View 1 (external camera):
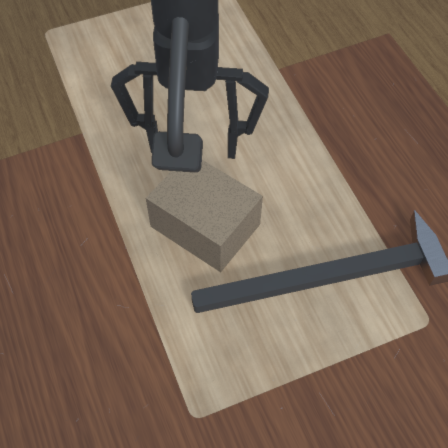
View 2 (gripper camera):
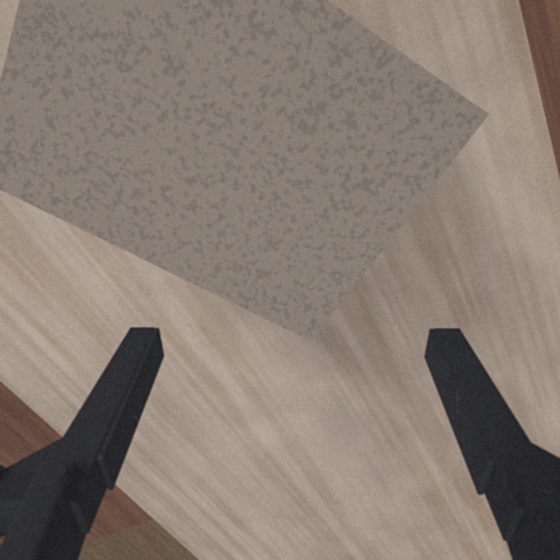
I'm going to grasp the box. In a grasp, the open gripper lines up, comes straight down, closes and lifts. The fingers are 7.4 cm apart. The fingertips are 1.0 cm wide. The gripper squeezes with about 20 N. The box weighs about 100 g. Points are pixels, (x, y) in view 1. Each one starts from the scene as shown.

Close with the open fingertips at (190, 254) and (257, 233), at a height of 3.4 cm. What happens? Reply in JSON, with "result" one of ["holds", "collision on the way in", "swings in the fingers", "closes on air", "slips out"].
{"result": "slips out"}

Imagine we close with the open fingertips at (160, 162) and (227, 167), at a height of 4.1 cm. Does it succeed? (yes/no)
no
